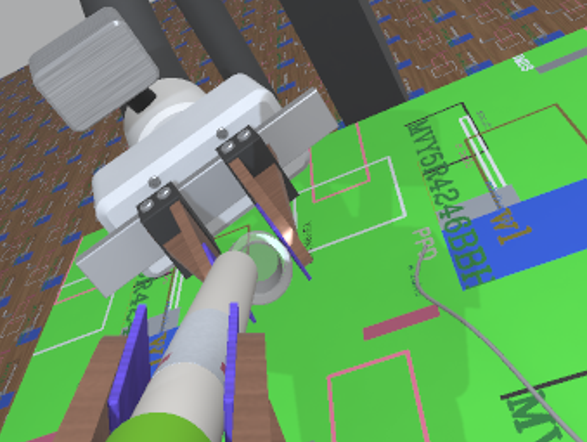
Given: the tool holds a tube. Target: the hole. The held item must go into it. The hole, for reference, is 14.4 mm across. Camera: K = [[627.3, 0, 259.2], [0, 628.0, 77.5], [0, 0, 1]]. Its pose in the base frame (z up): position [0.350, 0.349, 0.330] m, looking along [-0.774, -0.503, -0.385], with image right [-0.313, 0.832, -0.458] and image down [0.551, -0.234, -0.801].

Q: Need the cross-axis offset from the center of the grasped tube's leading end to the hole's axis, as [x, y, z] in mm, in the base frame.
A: [-1.0, 4.7, -3.5]

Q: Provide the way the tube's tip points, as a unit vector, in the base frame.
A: [-0.76, -0.47, -0.45]

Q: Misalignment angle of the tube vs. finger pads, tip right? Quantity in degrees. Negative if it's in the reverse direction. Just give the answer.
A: 3

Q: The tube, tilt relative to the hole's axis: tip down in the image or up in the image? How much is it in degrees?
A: 10 degrees up

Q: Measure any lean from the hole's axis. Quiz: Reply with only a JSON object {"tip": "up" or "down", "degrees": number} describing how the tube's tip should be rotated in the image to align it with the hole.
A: {"tip": "down", "degrees": 10}

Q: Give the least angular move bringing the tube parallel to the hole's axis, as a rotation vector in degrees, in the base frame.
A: [1, -8, 7]
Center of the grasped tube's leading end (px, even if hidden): (234, 273)
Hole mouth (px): (258, 268)
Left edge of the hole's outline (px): (234, 268)
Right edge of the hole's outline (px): (282, 268)
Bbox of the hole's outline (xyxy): [234, 243, 282, 294]
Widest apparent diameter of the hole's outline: 50 px
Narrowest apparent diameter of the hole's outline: 48 px
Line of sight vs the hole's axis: 4 degrees
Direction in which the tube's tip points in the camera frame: [0.06, 0.06, 1.00]
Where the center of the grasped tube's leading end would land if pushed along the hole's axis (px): (238, 264)
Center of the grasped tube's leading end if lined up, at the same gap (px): (258, 278)
